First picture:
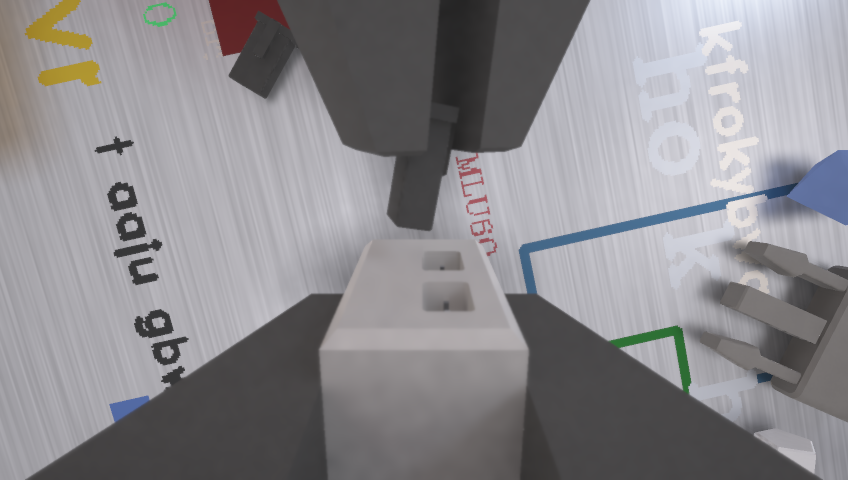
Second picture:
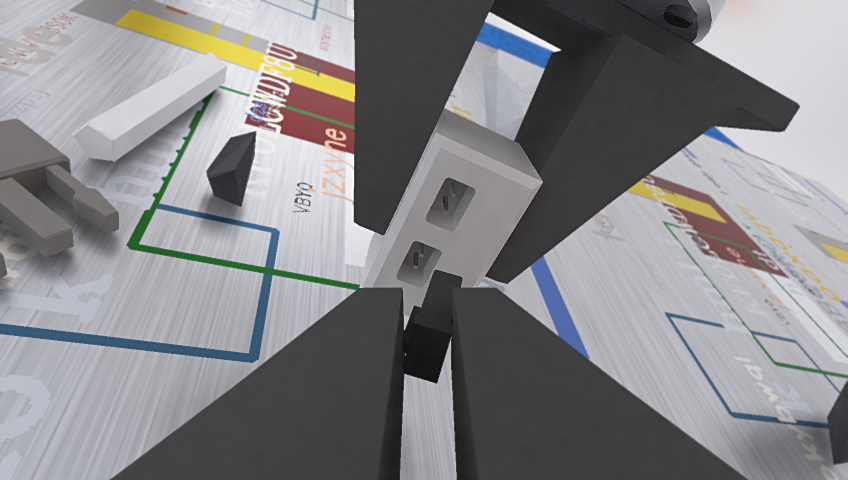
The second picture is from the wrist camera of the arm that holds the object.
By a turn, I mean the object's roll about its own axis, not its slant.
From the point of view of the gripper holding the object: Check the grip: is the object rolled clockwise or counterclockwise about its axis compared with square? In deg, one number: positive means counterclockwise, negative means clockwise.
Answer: -12
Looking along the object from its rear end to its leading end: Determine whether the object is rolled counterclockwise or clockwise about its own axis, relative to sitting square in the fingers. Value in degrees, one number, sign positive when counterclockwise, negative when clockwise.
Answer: -12
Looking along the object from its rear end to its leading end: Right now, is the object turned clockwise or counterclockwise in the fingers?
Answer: clockwise
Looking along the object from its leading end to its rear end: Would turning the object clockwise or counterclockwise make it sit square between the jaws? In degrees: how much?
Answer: clockwise, 12 degrees
